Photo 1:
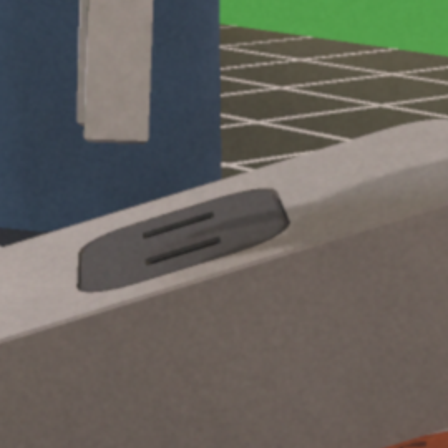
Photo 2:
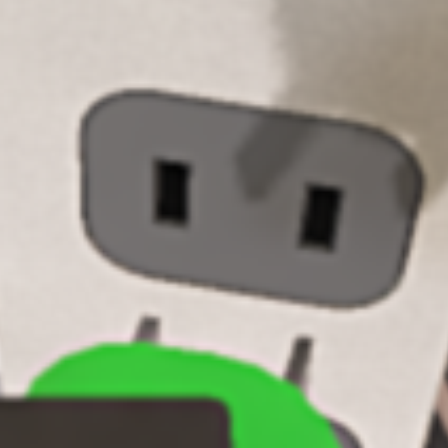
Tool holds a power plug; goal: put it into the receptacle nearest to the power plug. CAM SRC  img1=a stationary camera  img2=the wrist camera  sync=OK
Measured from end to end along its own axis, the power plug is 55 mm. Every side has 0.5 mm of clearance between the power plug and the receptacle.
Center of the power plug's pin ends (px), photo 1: (111, 134)
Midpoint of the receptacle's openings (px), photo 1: (180, 237)
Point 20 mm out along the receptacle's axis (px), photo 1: (122, 55)
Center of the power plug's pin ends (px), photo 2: (226, 356)
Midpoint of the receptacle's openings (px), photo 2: (245, 206)
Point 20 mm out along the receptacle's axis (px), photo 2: (199, 400)
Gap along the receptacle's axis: 12.8 mm
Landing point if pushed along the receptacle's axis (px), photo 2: (254, 237)
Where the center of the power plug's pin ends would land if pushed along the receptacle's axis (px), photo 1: (148, 249)

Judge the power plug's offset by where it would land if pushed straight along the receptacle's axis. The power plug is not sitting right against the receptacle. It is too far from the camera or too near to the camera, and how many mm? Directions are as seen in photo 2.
Too far from the camera, by 3.4 mm.

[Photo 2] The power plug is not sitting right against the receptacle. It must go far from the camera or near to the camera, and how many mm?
Near to the camera, by 3.4 mm.

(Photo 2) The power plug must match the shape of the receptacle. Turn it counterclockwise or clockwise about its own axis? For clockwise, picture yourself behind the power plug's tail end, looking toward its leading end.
Clockwise

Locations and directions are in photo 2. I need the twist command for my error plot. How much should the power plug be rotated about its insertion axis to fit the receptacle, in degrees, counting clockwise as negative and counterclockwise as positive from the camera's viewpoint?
-4°

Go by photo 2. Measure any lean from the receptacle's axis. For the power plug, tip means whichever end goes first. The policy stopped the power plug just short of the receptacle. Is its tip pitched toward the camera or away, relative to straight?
Its tip is pitched away from the camera.

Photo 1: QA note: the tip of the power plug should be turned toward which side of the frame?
Right

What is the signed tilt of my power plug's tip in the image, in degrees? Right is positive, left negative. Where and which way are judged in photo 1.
-20°
